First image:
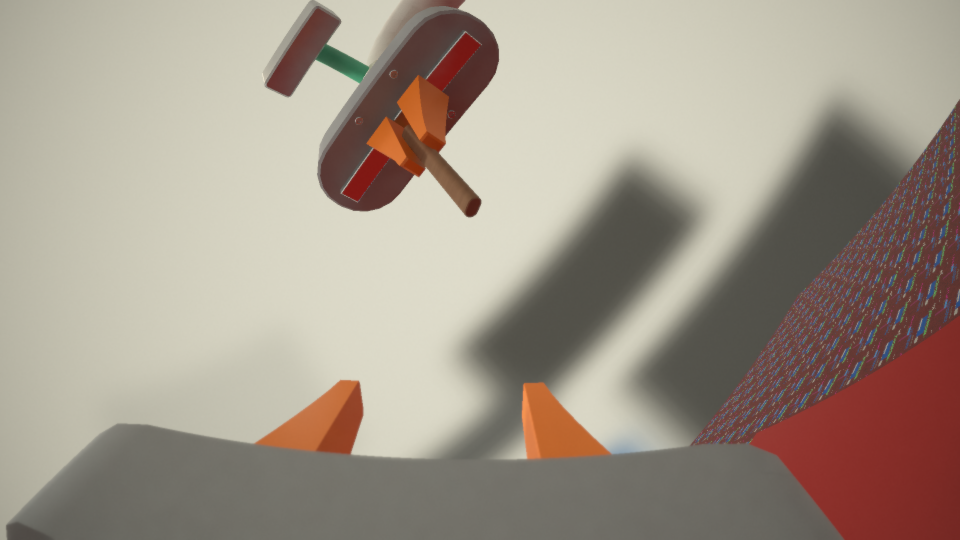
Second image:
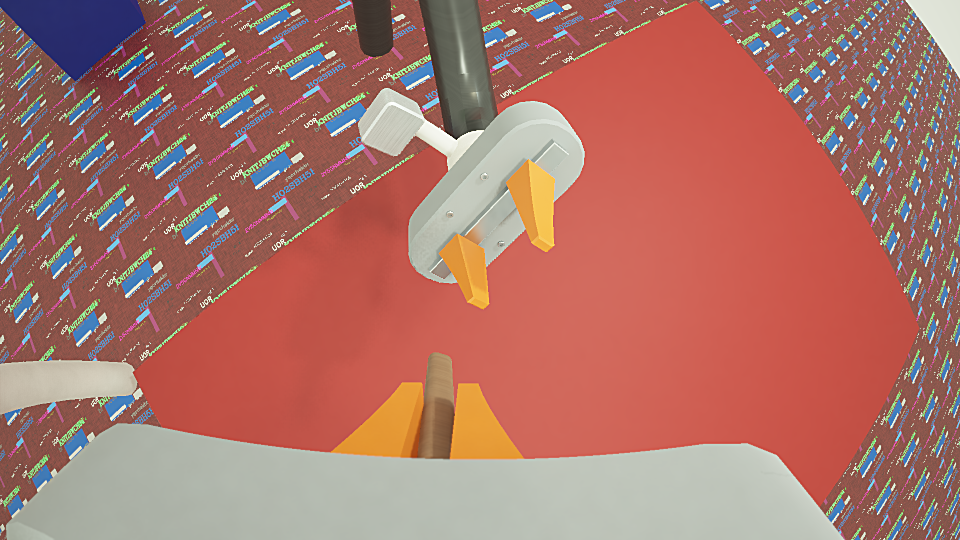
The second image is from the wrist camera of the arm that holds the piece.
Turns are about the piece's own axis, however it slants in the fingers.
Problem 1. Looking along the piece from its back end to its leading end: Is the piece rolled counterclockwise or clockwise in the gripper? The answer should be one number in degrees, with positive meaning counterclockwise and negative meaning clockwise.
-18
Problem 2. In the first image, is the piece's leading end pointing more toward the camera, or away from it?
toward
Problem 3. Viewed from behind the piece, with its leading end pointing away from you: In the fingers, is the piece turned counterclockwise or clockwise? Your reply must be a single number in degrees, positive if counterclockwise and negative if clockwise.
-18
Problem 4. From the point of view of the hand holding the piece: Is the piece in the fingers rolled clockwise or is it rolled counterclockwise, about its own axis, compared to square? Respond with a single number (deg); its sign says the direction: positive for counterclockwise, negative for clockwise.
-18
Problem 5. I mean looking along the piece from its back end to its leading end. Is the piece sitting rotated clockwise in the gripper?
yes
